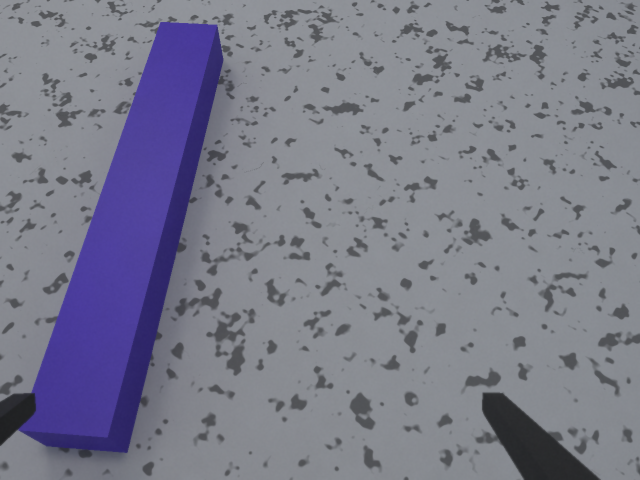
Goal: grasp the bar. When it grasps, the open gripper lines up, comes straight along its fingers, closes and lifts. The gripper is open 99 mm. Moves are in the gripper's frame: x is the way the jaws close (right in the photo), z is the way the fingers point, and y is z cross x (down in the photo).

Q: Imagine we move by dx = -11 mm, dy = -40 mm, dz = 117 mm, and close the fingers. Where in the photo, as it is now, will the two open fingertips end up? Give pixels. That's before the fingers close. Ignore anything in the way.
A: [141, 193] and [380, 193]

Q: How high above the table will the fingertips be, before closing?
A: 13 mm

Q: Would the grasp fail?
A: Yes.
